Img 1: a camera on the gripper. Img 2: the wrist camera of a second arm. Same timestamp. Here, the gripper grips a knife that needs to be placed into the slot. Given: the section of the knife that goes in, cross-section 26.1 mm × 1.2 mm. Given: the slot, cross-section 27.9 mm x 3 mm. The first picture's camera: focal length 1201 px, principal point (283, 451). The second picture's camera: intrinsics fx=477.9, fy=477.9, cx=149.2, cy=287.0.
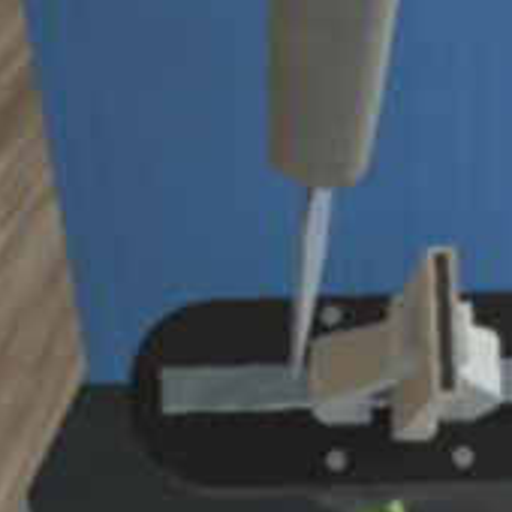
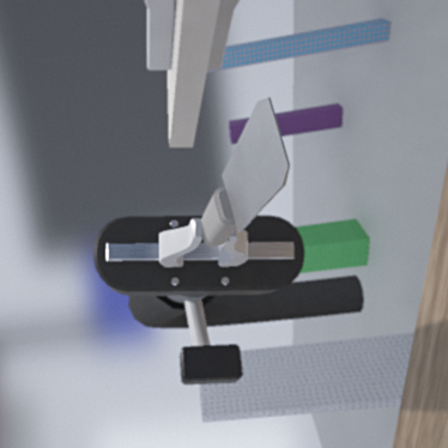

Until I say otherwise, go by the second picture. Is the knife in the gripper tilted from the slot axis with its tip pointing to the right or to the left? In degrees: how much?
Right, 2 degrees
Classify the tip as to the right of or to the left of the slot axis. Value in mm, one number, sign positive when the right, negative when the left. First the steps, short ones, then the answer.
Tip at (279, 131), slot at (179, 91)
Gap along the axis ≈ 12.9 mm
Pushed straight in, it lands at (293, 102)
Its miss has a component of 112.6 px to the right
Scale that way ≈ 4.06 px/mm
Offset = 112.6 / 4.06 = 27.7 mm
So: 27.7
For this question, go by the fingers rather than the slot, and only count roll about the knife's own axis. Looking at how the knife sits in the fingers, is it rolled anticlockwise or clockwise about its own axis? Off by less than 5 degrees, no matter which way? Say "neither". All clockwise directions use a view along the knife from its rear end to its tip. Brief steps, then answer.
Across its tip, its midline runs from (269, 98) to (289, 164)
Square in the fingers, that would run from (277, 97) to (280, 165)
So it's rolled about 14° clockwise
So: Clockwise
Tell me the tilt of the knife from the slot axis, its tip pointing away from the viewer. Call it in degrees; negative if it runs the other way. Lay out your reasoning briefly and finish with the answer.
Tip at (279, 131)
50 mm back along its center line: (242, 186)
If it were straight, that would be at (242, 203)
The difference has a component of 16.0 px away from the viewer
At about 2.46 px/mm, that's 16.0 / 2.46 = 6.5 mm
Its rear end leans asin(6.5 / 50) = 7° that way, so its tip points toward the viewer
So: -7
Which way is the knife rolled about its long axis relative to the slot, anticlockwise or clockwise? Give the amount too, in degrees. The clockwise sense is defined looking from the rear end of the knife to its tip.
Clockwise, 14 degrees
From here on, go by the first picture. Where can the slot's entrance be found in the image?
(444, 321)
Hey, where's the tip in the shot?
(306, 328)
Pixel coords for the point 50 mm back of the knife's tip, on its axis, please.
(316, 214)
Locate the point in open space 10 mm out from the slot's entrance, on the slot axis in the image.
(452, 310)
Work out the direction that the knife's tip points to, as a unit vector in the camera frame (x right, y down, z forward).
[-0.01, 0.24, 0.97]
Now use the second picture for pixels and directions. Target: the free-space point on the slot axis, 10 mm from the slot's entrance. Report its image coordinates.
(176, 114)
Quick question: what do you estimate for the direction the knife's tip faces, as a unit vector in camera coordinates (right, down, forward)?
[0.01, -0.09, -1.00]
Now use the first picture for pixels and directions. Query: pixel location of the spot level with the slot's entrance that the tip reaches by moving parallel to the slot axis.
(304, 342)
